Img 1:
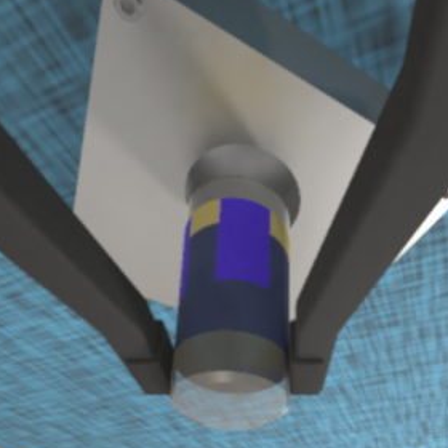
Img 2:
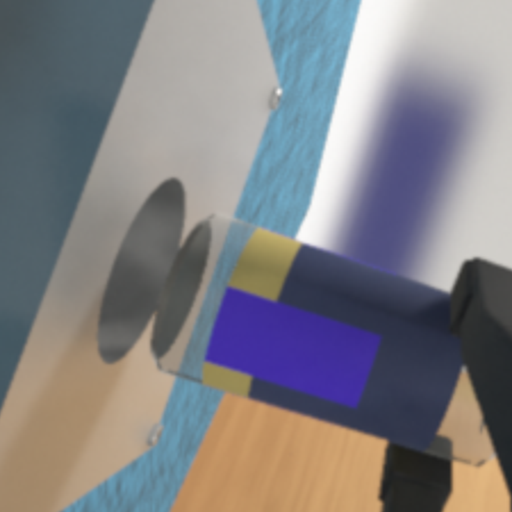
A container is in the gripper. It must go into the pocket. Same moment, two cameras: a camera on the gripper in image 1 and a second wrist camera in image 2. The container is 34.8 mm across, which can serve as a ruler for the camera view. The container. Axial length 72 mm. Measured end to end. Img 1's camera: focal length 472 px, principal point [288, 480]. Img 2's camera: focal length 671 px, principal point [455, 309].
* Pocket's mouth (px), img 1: [243, 201]
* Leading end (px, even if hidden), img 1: [238, 218]
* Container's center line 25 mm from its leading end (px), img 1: [236, 278]
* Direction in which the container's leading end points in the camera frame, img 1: [0.00, -0.95, 0.32]
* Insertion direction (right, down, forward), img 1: [0.00, -0.95, 0.32]
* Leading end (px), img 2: [182, 289]
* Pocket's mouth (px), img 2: [145, 271]
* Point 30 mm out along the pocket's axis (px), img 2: [288, 317]
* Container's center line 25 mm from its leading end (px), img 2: [300, 327]
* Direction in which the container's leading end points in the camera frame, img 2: [-0.93, -0.32, -0.16]
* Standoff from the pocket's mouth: 8 mm
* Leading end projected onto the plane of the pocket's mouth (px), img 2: [144, 276]
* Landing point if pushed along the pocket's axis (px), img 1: [239, 201]

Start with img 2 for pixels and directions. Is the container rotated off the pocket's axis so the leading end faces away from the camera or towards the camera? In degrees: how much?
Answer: 0°
